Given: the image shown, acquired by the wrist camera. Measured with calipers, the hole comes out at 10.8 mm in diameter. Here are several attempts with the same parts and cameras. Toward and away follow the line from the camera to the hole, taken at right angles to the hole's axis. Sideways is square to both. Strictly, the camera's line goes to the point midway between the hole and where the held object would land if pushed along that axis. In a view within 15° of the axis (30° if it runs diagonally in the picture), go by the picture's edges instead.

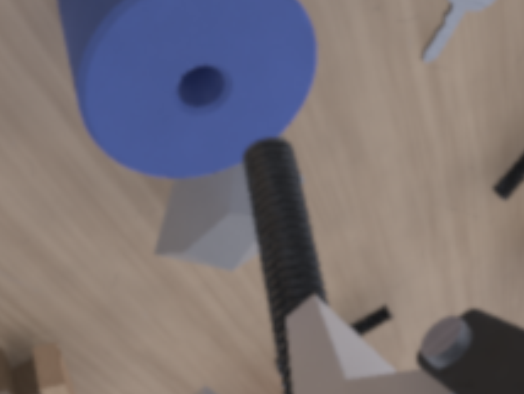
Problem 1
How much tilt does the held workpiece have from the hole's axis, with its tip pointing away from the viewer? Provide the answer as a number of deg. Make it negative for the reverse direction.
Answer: -5

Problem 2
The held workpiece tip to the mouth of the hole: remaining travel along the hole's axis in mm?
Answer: 26.2 mm

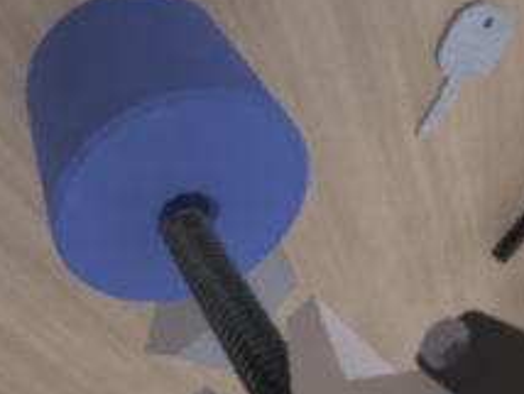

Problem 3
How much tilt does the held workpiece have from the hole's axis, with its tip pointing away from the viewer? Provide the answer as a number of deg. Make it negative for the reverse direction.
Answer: 2

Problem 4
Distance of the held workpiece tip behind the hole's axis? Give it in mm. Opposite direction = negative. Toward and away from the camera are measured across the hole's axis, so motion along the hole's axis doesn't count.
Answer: 1.0

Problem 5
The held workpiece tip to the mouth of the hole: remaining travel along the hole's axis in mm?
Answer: 1.2 mm

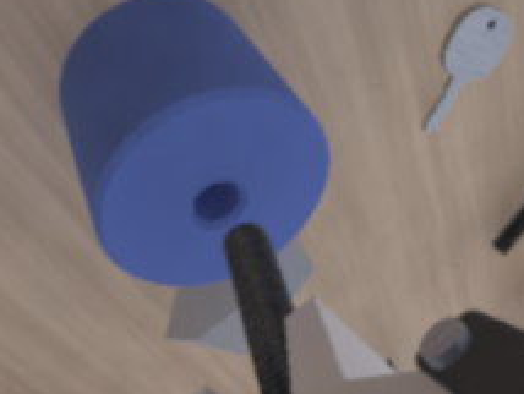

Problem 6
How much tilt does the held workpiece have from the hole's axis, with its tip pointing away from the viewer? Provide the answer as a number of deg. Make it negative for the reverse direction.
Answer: 17

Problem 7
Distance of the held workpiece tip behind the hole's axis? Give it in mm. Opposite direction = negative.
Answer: 3.3

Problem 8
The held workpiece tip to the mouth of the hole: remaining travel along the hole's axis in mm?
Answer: 9.7 mm

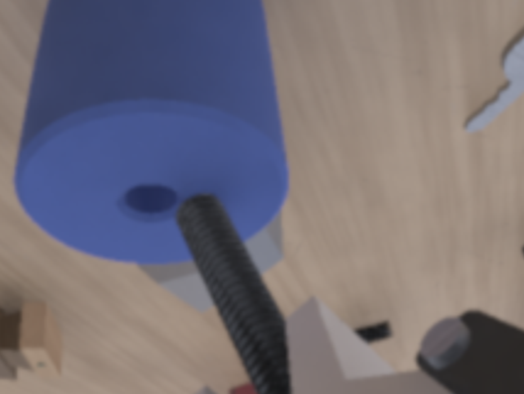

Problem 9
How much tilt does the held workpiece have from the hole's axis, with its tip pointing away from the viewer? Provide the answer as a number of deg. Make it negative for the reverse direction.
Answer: 15

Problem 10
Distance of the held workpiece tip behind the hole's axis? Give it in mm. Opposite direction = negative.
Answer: 0.1

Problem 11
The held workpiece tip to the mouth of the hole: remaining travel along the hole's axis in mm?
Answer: 1.8 mm

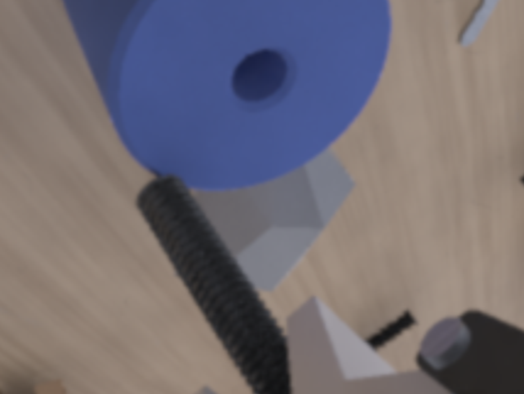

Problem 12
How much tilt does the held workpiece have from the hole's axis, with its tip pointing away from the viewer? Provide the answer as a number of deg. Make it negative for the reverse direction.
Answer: -12

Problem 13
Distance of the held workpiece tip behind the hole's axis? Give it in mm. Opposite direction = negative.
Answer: 8.9

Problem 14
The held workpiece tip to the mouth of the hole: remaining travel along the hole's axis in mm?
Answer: 1.1 mm

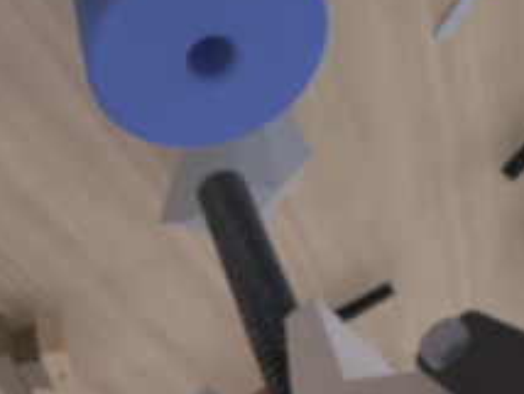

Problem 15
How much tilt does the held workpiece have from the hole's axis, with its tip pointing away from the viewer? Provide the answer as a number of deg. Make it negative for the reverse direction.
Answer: 0

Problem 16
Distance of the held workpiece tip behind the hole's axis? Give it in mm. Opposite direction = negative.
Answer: 7.8

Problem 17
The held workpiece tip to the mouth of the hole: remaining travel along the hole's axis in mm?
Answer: 27.6 mm

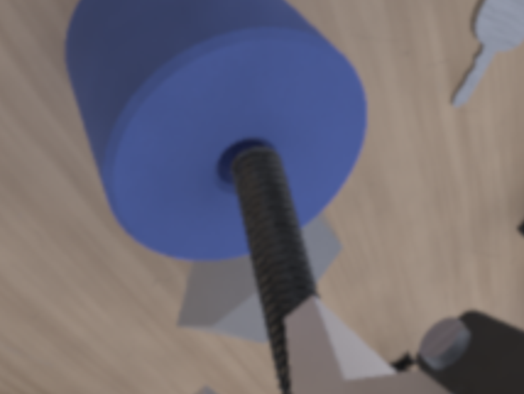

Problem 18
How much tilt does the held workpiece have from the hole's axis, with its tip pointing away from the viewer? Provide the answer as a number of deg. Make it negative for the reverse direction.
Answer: -4

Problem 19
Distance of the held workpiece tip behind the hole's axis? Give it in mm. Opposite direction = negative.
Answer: -0.5

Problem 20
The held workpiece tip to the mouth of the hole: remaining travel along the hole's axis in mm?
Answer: 1.3 mm

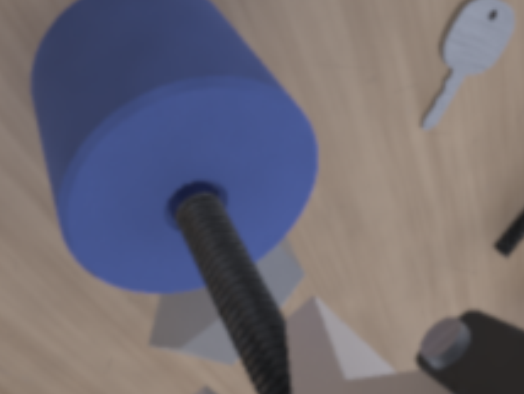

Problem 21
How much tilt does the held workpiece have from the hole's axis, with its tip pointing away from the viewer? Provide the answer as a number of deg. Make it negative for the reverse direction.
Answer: 0

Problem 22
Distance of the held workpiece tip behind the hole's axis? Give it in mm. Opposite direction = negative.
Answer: 0.0

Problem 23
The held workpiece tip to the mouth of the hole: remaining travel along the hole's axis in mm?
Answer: 1.3 mm
